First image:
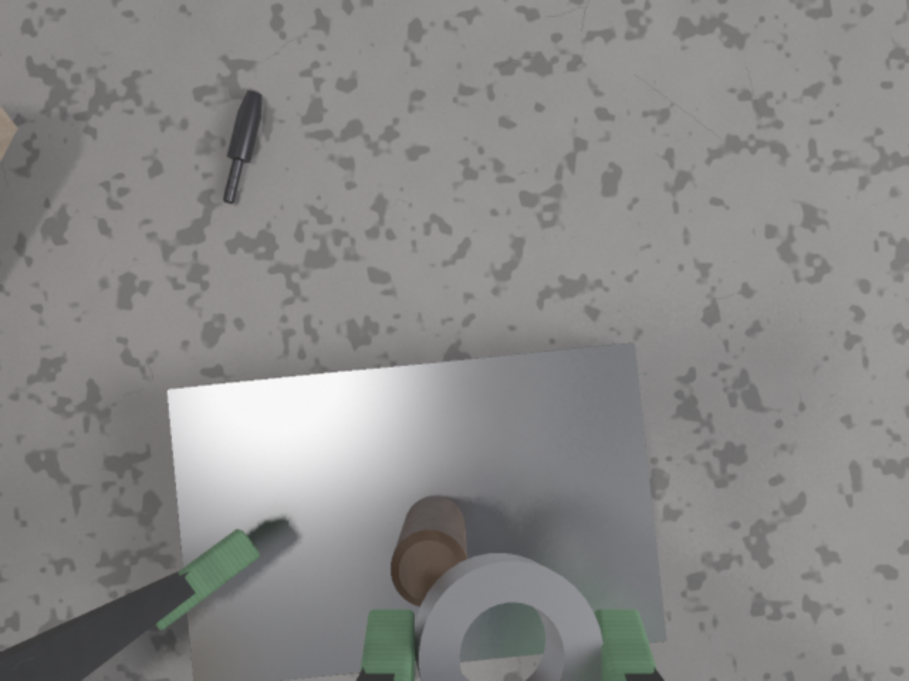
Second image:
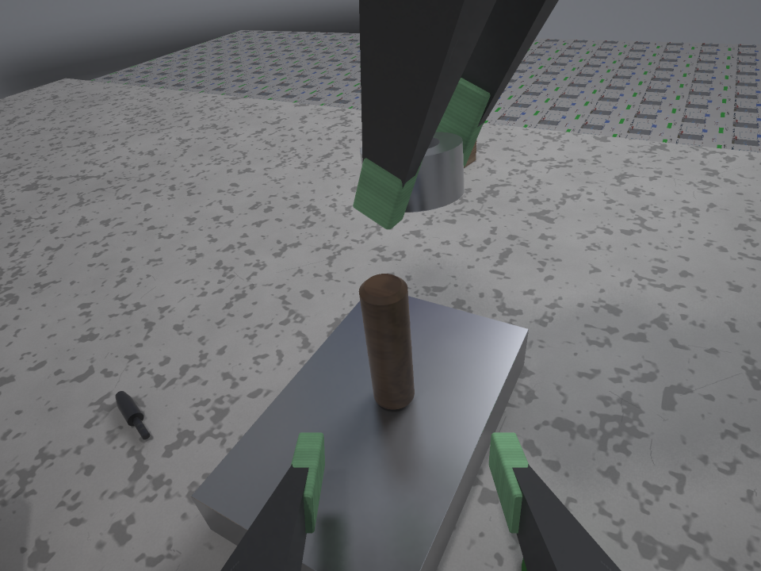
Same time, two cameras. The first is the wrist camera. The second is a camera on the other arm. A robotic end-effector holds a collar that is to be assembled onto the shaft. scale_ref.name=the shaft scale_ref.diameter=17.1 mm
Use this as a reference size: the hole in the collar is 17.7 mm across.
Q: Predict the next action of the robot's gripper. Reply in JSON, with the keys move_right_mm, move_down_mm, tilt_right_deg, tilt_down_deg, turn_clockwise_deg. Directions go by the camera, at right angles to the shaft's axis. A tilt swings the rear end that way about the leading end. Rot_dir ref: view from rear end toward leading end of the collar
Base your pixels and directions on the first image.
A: {"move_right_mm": -13.6, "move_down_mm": -6.1, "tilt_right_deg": -6, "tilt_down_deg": 6, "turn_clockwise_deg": 0}
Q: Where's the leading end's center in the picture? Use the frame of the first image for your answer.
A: (498, 639)
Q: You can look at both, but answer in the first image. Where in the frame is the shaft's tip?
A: (428, 570)
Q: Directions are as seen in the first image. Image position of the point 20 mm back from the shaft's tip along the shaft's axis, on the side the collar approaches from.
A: (426, 593)
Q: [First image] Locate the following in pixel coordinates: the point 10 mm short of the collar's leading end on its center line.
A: (506, 649)
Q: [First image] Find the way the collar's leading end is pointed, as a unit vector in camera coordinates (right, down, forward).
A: [-0.10, 0.14, 0.98]
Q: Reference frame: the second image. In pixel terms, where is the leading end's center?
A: (414, 194)
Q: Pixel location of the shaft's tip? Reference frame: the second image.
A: (382, 284)
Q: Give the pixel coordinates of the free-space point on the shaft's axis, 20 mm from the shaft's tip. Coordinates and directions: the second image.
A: (377, 235)
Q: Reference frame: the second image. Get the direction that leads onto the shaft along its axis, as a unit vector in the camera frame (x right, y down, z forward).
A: [0.08, 0.79, 0.61]
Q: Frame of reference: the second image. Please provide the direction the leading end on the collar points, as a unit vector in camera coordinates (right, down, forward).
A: [0.11, 0.86, 0.49]
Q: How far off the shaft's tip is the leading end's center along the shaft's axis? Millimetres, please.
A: 29.7 mm
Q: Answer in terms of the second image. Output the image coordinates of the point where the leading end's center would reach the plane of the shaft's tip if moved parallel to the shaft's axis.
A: (418, 269)
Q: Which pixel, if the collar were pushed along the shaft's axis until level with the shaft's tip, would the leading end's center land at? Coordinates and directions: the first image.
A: (491, 599)
